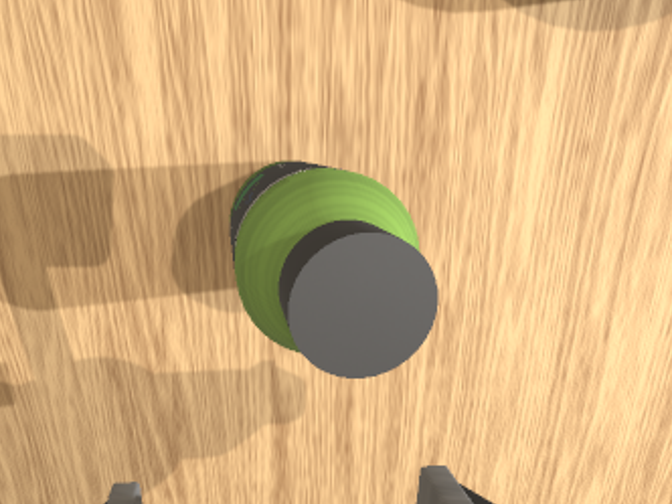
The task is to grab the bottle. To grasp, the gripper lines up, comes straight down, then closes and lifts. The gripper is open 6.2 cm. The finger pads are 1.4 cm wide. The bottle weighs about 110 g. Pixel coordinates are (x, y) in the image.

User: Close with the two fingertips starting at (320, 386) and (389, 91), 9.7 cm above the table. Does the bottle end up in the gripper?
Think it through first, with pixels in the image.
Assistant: Way in: clear.
The fingers overlap it by 1.9 cm from their tips.
Width at the pads: 2.8 cm
Once gripped, the pads press on it head-on.
Weight: about 110 g
Center of mass: (308, 247), 0.1 cm horizontally from the middle of where it's gripped
The pads can hold that.
Answer: Yes.
